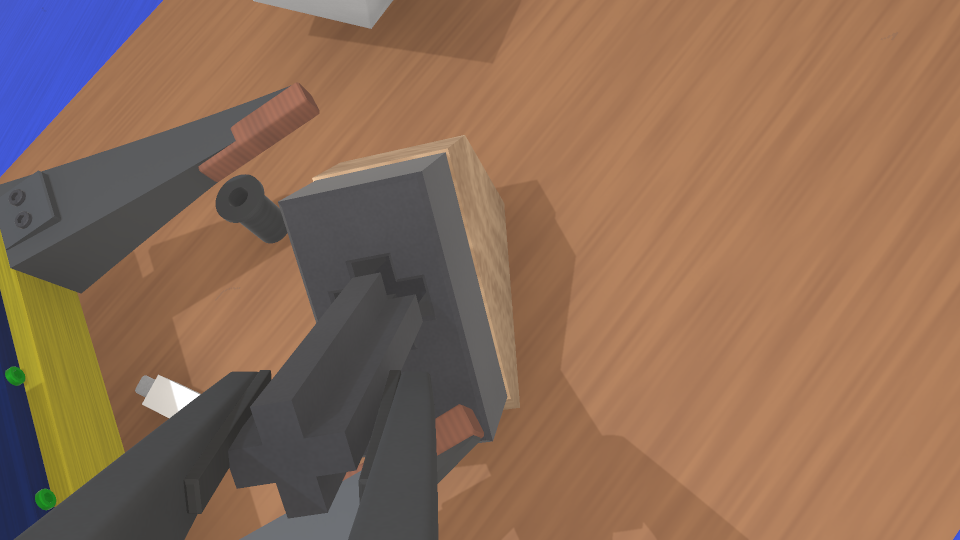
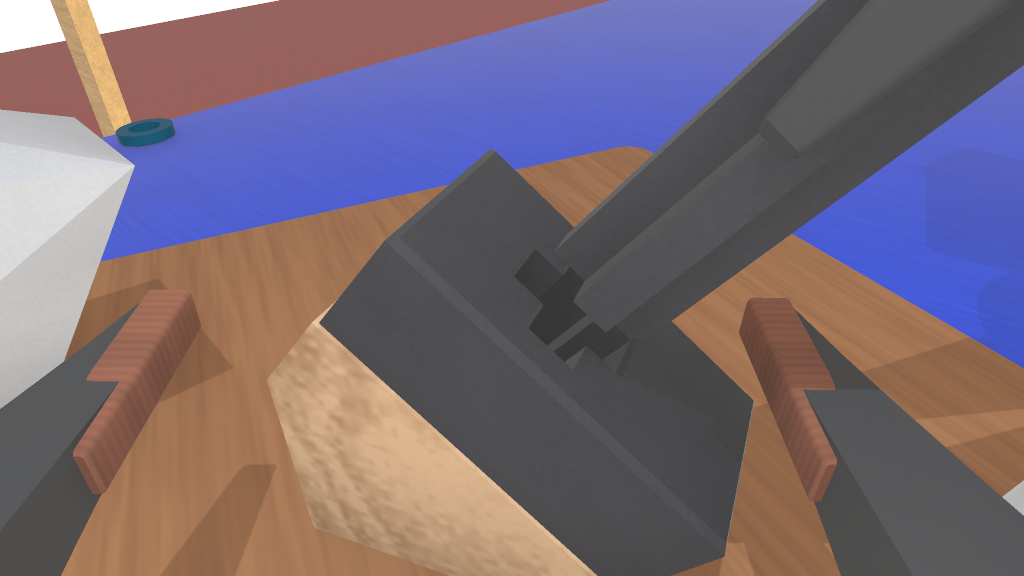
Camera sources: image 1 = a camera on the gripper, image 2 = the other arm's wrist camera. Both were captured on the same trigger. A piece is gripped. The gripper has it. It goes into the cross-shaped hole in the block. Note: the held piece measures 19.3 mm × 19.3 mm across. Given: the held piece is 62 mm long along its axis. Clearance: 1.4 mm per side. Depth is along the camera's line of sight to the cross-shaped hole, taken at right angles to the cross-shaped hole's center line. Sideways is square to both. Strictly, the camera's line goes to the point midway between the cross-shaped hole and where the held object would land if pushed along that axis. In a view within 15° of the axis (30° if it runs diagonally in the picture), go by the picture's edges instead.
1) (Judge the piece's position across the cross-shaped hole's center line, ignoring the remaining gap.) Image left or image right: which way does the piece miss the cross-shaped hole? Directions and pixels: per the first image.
Image right
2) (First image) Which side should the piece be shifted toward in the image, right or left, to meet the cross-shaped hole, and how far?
Left, 1 mm
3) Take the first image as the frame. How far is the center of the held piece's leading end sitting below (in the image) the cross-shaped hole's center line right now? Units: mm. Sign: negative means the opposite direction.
0
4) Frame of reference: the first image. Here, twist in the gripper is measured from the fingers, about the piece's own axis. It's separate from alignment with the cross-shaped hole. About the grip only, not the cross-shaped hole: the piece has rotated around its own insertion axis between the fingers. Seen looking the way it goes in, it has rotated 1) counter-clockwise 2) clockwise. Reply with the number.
1
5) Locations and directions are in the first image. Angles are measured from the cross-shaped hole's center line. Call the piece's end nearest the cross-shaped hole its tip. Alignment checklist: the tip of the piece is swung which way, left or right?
left
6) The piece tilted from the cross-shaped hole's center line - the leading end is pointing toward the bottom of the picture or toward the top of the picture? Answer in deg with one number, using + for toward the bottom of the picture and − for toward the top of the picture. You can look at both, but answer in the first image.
+1
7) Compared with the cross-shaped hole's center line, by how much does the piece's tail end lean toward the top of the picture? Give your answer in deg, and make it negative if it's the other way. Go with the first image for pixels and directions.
+1
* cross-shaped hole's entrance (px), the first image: [381, 305]
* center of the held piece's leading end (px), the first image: [377, 315]
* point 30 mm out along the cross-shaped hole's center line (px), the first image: [336, 360]
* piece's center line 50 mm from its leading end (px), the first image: [312, 423]
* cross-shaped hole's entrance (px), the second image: [578, 307]
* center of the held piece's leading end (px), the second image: [605, 286]
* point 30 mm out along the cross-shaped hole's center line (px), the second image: [722, 192]
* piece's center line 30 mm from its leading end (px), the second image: [762, 156]
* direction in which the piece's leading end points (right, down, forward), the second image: [-0.60, 0.56, 0.57]
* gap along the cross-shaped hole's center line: 6 mm
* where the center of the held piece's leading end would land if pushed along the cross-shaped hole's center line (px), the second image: [581, 305]
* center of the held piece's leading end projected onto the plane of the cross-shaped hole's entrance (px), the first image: [385, 306]
